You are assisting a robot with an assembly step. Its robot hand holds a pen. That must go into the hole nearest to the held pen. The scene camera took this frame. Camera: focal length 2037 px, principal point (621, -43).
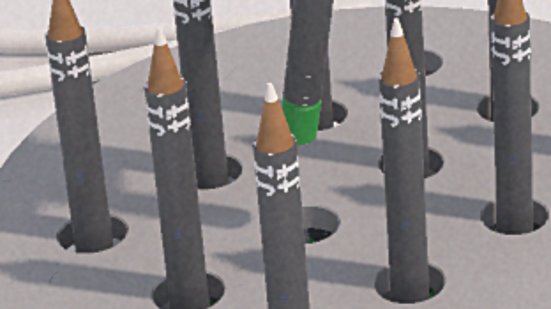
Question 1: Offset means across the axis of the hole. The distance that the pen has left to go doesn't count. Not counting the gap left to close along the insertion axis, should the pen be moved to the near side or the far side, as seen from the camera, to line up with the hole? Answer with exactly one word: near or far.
far

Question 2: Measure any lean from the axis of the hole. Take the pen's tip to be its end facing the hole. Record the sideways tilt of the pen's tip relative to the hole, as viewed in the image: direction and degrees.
Left, 9.2°

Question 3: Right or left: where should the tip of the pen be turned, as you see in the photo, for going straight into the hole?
right

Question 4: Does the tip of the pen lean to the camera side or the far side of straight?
It leans to the far side, by 3.3°.

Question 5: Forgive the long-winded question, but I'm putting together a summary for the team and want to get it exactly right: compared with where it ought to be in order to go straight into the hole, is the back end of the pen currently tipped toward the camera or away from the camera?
Toward
